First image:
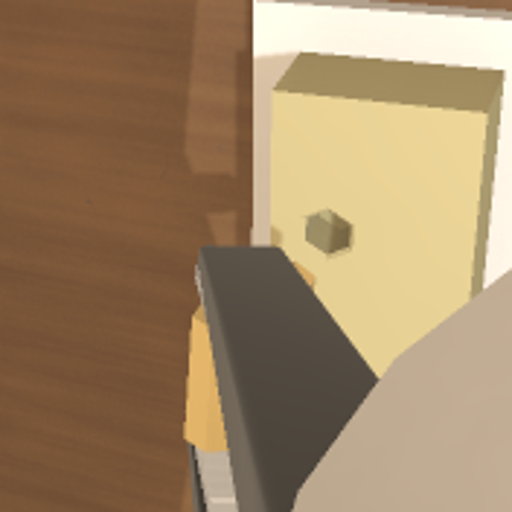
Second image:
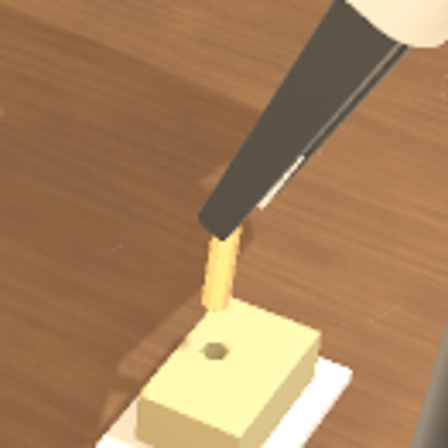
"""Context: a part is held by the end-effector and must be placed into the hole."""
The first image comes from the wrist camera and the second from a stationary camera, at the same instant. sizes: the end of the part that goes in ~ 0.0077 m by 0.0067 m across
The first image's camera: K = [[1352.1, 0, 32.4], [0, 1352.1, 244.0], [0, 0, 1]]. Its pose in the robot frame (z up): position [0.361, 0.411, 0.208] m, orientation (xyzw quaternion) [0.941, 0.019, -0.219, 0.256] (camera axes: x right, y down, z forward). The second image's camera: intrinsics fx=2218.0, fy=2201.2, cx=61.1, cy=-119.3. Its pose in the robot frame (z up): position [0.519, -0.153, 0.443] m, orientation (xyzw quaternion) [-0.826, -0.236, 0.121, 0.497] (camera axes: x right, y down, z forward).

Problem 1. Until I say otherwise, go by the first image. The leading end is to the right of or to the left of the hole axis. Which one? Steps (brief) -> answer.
Leading end at (293, 282), hole at (326, 234)
Gap along the axis ≈ 15.7 mm
Pushed straight in, it lands at (320, 233)
Its miss has a component of 6.1 px to the left
Scale that way ≈ 6.38 px/mm
Offset = 6.1 / 6.38 = 1.0 mm
So: Left

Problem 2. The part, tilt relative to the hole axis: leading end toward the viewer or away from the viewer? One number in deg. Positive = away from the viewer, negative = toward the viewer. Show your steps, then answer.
If it were straight, the part would be seen about 34° from end-on
It's seen about 29° from end-on
Its rear end leans 34 - 29 = 5° toward the viewer, so its leading end points away from the viewer
So: 5
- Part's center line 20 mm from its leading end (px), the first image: (257, 342)
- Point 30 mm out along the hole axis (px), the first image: (273, 333)
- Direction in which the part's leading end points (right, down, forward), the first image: [0.41, -0.39, 0.82]
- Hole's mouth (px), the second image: (214, 349)
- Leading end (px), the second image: (214, 305)
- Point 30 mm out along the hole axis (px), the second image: (221, 267)
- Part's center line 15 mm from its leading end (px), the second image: (221, 262)
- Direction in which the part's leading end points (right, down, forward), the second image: [-0.10, 0.91, 0.41]
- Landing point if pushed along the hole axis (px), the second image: (211, 348)
